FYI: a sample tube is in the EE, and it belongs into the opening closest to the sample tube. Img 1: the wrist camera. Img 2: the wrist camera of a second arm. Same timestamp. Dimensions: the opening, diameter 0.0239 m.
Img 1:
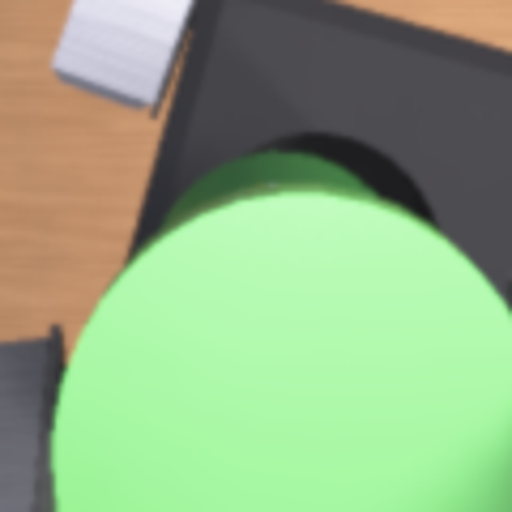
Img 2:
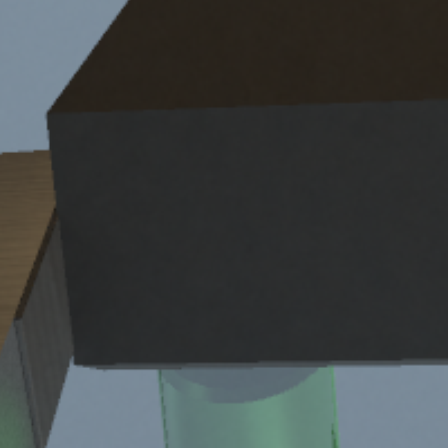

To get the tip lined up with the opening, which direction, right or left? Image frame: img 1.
right

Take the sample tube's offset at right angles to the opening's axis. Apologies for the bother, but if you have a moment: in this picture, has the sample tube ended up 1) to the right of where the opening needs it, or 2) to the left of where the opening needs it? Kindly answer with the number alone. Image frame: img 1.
2

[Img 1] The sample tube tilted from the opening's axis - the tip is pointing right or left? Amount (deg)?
0°
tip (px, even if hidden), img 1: (278, 288)
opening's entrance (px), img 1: (315, 265)
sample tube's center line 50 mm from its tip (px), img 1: (294, 397)
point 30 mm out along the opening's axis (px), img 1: (329, 317)
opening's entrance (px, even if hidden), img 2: (260, 255)
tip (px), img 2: (243, 335)
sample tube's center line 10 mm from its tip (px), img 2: (249, 405)
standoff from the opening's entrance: 11.9 mm
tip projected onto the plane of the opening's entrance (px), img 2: (236, 250)
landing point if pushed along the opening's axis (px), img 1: (276, 269)

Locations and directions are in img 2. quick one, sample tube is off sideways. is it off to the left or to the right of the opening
to the left

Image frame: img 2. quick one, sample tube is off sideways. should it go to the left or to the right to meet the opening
to the right
